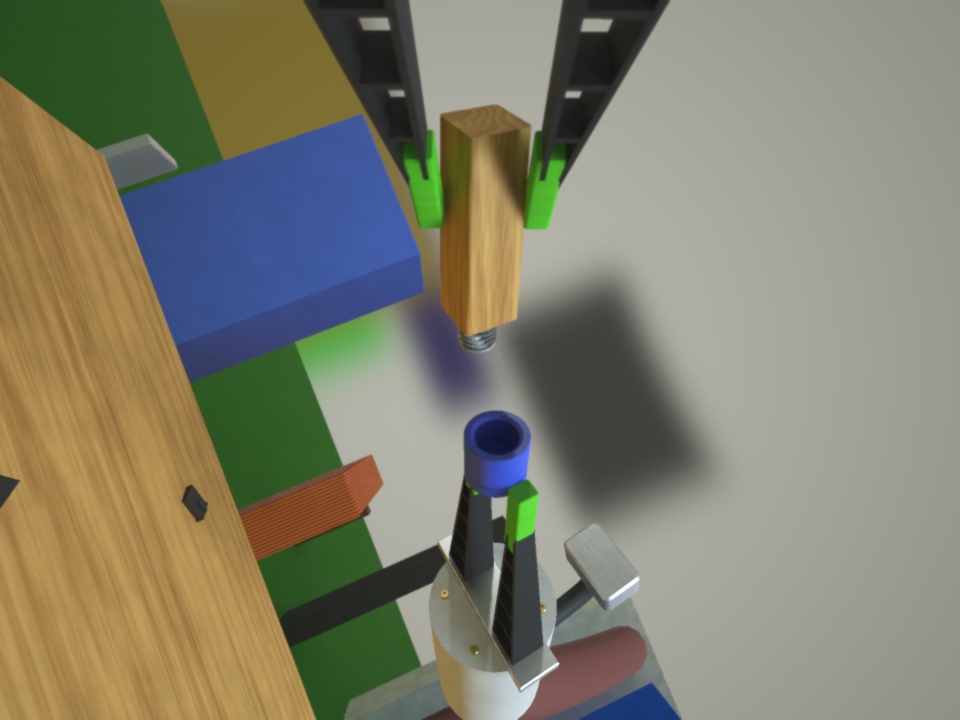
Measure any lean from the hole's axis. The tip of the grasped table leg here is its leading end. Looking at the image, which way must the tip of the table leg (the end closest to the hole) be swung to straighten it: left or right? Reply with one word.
right

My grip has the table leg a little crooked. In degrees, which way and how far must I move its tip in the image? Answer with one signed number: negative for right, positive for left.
-2°

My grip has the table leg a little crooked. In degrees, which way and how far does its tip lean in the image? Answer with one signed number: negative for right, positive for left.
2°

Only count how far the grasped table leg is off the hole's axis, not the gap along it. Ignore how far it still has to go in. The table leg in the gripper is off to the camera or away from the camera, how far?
Away from the camera, 36 mm.

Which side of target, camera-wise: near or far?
Far.

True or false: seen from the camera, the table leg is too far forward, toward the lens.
False

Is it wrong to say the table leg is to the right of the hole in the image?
Yes

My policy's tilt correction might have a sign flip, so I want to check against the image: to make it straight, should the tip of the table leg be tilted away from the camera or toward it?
The tip should be tilted toward the camera.

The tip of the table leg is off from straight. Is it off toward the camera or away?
away

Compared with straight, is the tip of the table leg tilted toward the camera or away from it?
The tip is tilted 3° away from the camera.
